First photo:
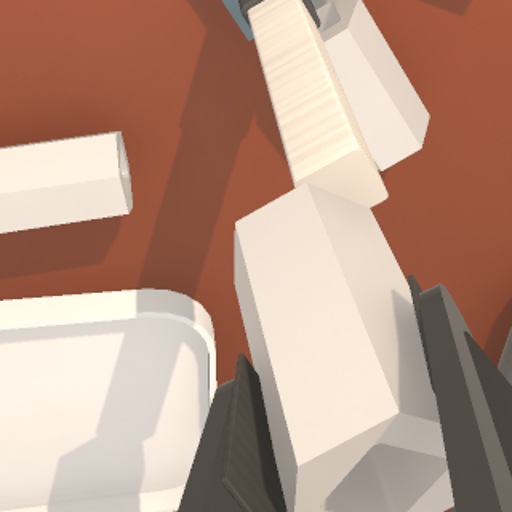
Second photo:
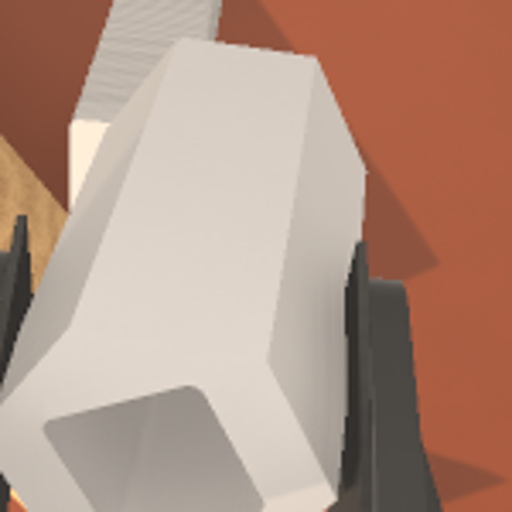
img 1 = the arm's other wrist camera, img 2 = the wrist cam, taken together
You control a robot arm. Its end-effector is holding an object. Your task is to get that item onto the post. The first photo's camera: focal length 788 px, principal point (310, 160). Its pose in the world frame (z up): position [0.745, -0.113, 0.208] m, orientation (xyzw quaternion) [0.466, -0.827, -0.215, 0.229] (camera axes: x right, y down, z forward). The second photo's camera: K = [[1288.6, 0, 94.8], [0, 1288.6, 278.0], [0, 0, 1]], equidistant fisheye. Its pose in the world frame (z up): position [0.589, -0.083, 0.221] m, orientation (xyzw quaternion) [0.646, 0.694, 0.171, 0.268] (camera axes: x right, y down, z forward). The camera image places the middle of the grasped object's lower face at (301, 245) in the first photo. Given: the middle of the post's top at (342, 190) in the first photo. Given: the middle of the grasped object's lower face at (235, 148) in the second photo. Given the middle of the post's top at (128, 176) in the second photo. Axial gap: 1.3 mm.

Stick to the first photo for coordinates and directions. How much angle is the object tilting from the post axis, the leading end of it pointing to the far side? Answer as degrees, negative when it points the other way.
1

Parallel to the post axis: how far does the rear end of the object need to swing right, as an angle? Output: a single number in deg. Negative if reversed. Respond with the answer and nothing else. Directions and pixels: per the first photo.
-3

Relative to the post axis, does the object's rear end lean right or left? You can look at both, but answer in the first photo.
right

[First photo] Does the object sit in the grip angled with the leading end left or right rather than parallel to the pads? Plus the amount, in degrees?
6 deg left

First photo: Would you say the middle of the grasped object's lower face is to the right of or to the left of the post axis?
left

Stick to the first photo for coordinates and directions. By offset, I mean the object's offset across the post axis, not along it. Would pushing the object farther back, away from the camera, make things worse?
Yes

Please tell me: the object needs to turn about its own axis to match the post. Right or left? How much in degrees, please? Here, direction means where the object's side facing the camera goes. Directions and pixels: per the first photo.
28 deg right

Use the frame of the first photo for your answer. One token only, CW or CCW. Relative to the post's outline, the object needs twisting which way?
CW

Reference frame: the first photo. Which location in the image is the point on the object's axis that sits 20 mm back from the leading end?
(330, 327)

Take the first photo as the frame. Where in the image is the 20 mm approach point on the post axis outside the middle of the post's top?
(370, 270)

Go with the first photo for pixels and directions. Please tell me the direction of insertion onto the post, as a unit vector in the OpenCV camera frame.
[-0.18, -0.57, 0.80]

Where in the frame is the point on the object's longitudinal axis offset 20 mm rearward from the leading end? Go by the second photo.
(208, 256)

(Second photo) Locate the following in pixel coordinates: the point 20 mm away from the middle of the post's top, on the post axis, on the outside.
(100, 286)

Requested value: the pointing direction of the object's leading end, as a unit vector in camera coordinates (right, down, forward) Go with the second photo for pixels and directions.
[0.21, -0.57, 0.79]

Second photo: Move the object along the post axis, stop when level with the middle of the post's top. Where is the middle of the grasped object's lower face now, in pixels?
(236, 141)

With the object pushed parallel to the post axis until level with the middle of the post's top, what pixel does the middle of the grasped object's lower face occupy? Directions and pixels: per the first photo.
(300, 240)
